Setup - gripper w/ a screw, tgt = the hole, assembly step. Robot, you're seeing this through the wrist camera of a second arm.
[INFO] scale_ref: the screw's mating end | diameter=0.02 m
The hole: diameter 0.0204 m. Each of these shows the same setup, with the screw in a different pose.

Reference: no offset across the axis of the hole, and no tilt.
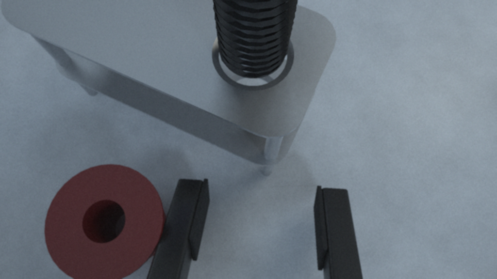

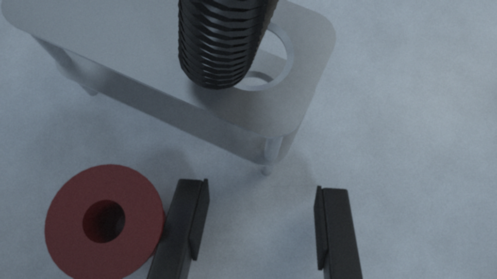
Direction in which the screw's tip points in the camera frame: [-0.18, 0.25, 0.95]

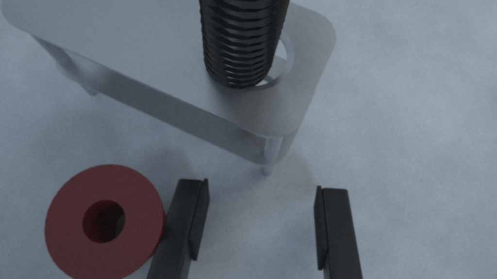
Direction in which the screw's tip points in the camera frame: [-0.07, 0.28, 0.96]

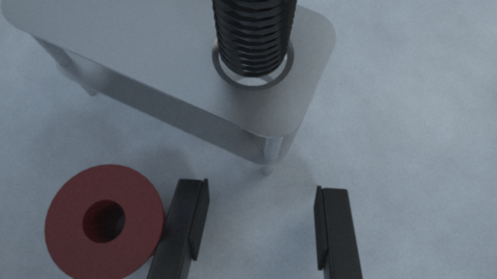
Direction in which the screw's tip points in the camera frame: [0.00, 0.29, 0.96]

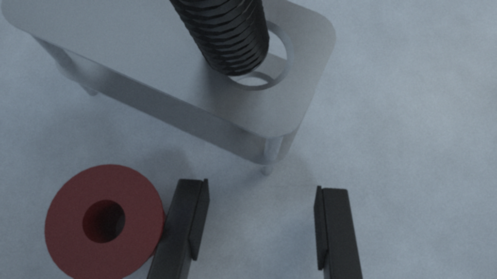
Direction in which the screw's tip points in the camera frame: [0.16, 0.24, 0.96]

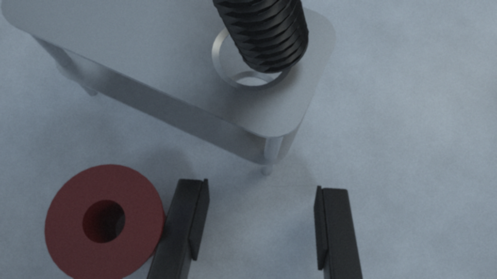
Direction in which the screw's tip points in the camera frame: [0.29, 0.37, 0.88]

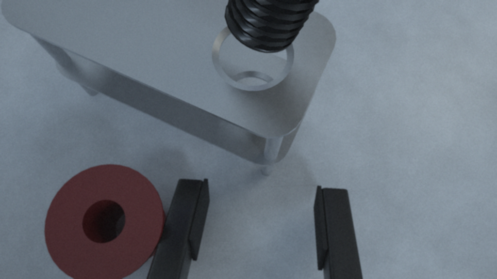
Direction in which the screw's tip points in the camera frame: [-0.28, 0.41, 0.87]

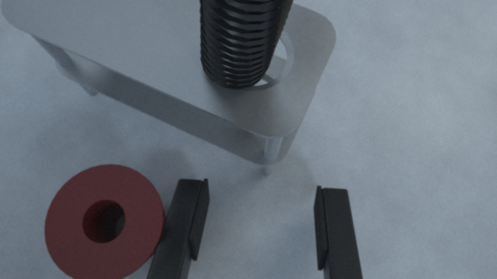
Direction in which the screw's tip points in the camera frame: [-0.11, 0.26, 0.96]
